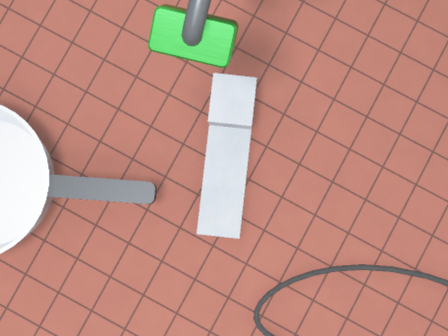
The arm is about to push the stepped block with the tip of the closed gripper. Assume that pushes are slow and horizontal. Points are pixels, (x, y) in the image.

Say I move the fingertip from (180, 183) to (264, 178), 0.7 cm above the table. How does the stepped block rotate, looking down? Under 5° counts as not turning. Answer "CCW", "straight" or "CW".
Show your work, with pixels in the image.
In the image, it goes mostly right.
The center of mass is at (229, 134).
The push's line passes below the center of mass.
Pushing right, below the center of mass, turns it counterclockwise.
Answer: CCW
